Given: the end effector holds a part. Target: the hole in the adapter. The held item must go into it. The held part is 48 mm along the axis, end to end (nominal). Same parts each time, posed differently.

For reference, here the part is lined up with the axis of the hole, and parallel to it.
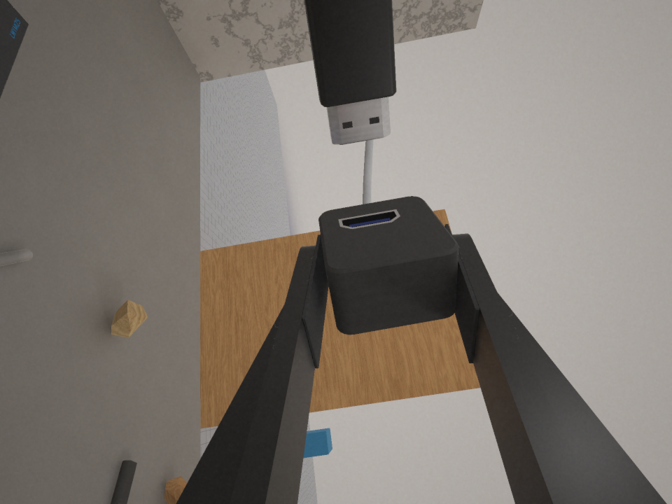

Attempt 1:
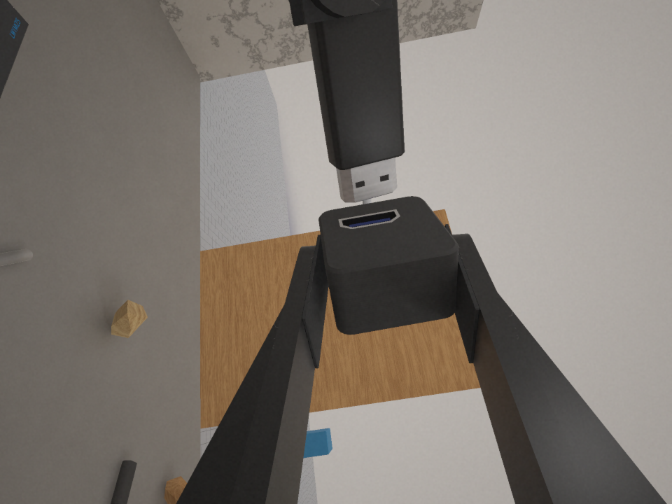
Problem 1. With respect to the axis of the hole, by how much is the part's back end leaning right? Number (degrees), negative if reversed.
0
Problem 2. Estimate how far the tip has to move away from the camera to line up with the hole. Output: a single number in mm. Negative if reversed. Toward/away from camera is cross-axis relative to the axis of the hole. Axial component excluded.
+4.5
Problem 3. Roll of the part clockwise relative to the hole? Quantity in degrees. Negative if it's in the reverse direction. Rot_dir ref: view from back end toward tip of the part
-12
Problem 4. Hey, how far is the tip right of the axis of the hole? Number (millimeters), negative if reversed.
+0.9
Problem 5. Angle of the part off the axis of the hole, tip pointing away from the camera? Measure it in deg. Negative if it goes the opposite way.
-2

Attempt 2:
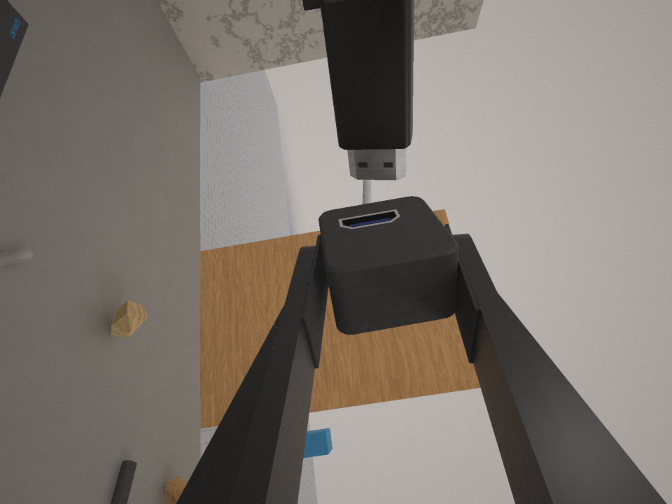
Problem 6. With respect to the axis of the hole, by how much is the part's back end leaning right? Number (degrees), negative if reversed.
+1
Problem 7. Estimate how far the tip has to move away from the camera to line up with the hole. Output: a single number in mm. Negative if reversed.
-0.5
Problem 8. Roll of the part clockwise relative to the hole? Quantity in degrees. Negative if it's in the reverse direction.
+21
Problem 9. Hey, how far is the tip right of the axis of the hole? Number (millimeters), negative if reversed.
+3.2
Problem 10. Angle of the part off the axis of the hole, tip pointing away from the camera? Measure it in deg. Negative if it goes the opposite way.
+9

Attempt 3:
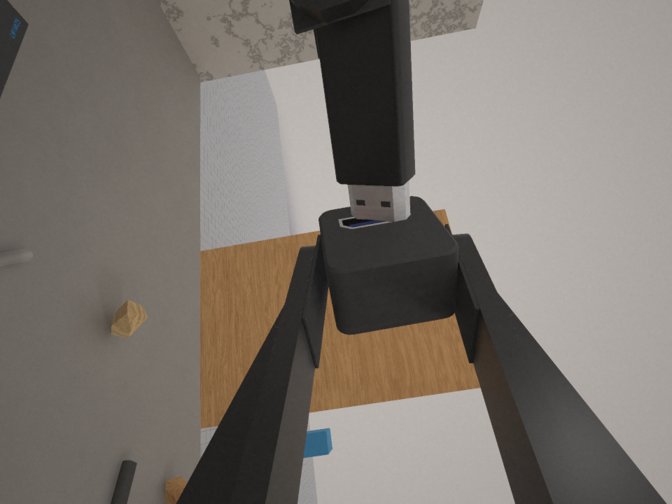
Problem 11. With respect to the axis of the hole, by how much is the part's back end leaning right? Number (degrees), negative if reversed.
0
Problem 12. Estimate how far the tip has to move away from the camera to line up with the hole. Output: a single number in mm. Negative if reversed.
+10.4
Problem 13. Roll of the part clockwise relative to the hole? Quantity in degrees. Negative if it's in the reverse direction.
+35
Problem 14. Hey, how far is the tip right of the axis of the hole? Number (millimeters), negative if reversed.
+2.3
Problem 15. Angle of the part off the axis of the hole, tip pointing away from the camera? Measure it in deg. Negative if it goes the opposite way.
-5

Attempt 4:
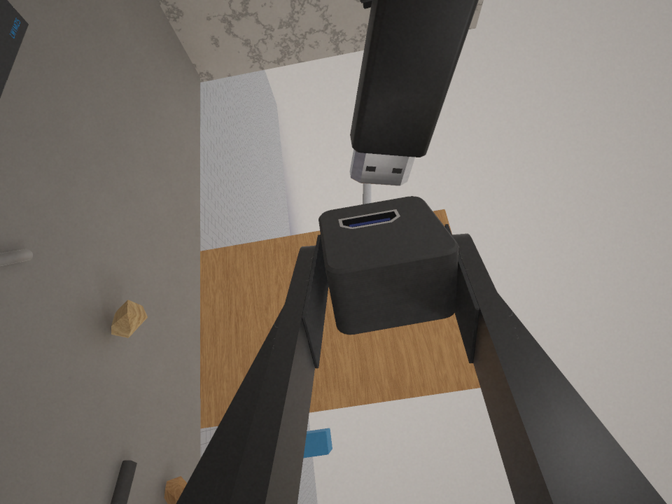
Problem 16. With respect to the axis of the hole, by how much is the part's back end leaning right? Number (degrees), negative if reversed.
+16
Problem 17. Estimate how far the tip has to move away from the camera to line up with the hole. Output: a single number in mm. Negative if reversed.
+3.4
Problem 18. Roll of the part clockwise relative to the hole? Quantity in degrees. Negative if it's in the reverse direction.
+3
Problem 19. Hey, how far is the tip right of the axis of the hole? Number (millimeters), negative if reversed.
+3.3
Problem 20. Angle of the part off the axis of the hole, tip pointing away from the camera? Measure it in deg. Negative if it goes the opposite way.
+13

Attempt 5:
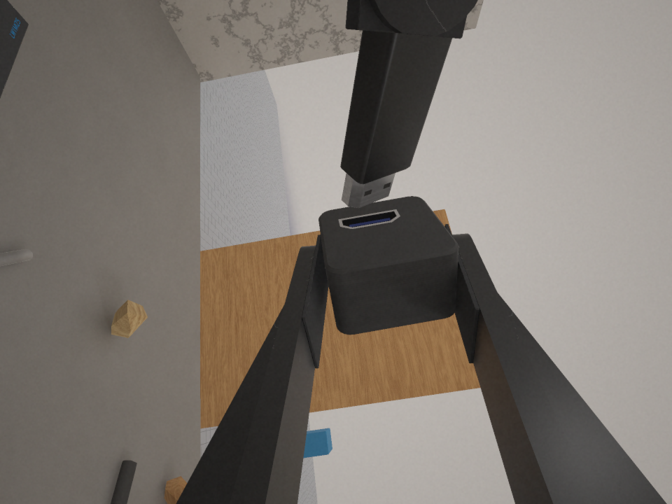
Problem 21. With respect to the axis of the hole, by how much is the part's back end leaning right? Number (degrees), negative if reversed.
+16
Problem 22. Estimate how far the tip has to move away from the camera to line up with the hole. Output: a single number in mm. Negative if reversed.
+2.1
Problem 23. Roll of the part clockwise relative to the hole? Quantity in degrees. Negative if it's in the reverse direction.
-30
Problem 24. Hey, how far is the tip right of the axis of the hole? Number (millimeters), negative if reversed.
+0.3
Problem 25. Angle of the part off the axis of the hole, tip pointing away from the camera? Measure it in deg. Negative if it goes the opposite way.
+15

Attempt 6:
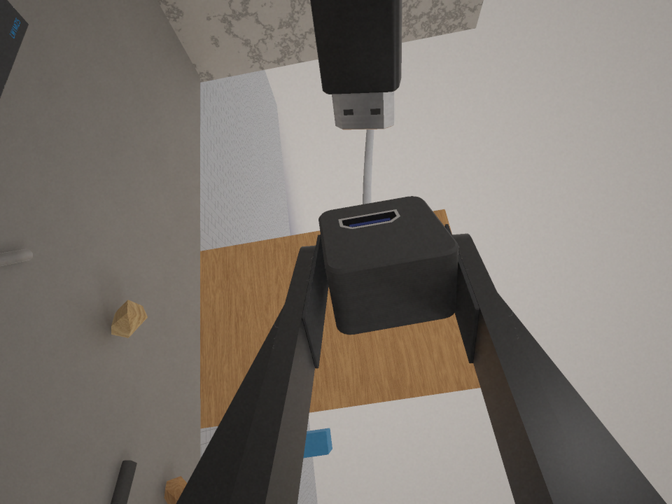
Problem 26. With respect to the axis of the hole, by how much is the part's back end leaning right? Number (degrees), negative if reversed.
+2
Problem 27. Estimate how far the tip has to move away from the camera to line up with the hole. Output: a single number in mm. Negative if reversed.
-1.8
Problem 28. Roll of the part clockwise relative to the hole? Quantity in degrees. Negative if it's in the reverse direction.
+20
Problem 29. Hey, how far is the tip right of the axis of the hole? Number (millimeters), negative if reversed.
+1.1
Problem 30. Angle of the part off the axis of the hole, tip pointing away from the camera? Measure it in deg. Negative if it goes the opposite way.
+11

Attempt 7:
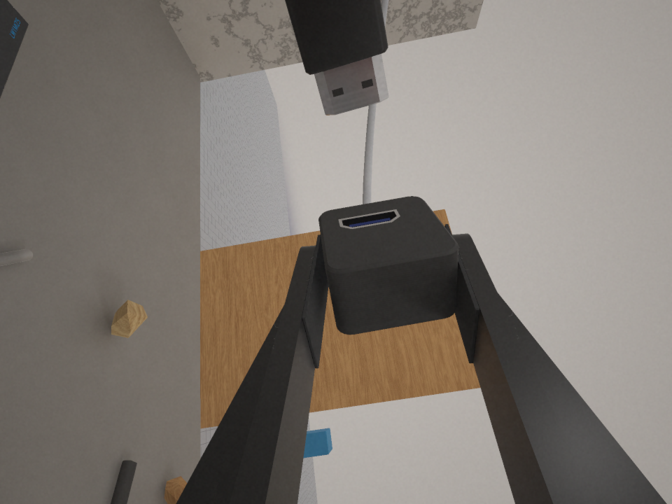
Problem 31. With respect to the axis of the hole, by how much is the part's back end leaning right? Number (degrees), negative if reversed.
-7
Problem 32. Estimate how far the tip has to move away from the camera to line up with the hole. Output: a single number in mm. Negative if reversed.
+4.3
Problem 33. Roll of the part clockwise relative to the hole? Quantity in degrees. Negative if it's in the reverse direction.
+7
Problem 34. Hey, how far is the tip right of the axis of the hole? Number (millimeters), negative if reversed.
-0.2
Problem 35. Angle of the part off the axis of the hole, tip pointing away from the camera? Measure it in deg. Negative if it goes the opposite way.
+3
